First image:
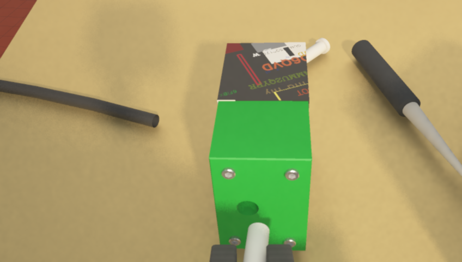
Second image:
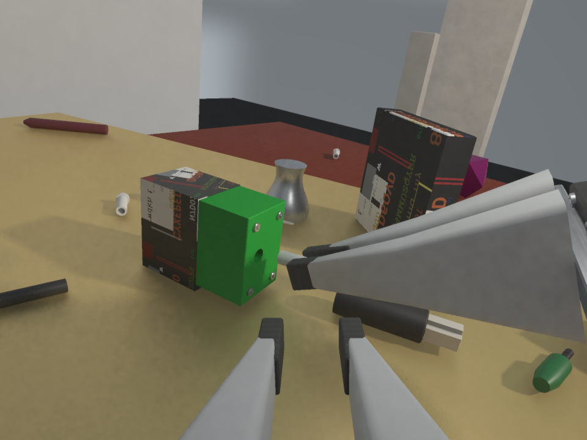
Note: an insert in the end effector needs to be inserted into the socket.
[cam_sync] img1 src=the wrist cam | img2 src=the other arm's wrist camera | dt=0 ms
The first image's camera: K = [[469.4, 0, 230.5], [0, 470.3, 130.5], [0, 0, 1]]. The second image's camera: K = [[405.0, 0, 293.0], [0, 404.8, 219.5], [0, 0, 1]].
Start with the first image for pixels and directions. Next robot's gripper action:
Swing the insert's back end 3.5 degrees right and 7.7 degrees to the far side, pivoting on its tip. Shift the insert 4 mm left and 2 mm to the far side. Then push it straight in.
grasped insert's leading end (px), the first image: (258, 230)
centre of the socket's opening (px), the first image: (247, 208)
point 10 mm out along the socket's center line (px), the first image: (245, 234)
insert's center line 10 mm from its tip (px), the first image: (255, 256)
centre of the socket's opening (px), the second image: (258, 256)
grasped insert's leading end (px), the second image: (281, 257)
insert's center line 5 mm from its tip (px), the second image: (290, 260)
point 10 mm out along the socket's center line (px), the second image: (277, 263)
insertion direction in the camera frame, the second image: [-0.85, -0.30, 0.42]
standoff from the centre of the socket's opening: 10 mm
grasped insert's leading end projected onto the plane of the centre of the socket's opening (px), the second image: (263, 250)
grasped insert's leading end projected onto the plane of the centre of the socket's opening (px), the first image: (259, 205)
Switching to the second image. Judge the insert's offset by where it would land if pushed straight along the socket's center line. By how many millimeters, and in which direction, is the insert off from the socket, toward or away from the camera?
3 mm away from the camera
